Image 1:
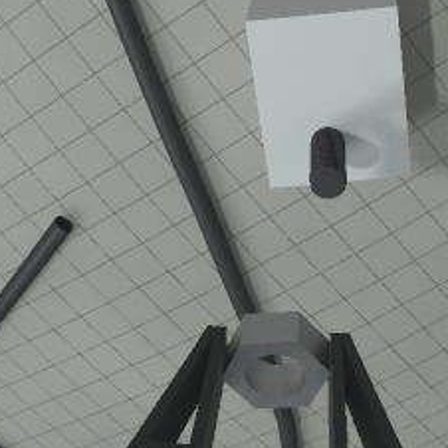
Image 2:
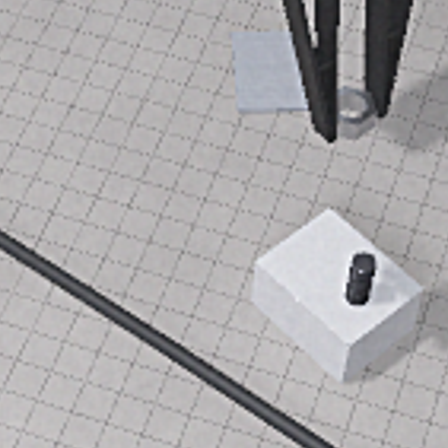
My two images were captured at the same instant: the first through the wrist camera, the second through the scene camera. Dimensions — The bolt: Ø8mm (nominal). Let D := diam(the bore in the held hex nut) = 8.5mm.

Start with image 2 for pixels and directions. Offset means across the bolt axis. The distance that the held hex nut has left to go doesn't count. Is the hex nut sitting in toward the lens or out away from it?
out
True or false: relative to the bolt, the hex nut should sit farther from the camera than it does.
False
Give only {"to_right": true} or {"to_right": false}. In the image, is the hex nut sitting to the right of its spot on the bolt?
{"to_right": false}
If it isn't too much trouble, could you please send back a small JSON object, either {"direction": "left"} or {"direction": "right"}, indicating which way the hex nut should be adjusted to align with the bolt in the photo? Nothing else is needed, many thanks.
{"direction": "right"}
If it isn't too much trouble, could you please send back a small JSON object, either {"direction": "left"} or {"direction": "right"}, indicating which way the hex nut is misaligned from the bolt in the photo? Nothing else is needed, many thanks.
{"direction": "left"}
